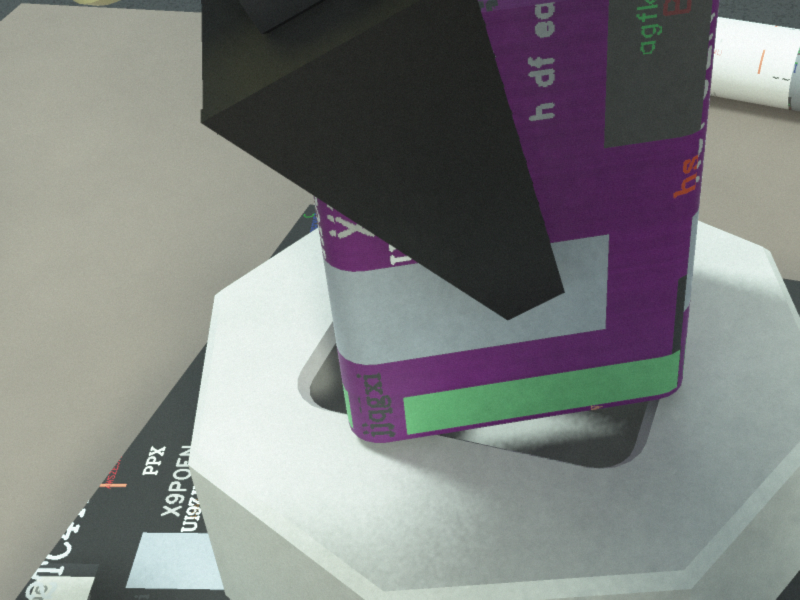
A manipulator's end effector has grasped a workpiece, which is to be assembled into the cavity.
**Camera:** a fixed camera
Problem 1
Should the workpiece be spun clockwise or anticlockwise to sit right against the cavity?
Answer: clockwise
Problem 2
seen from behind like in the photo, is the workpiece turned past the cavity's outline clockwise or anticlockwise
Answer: anticlockwise
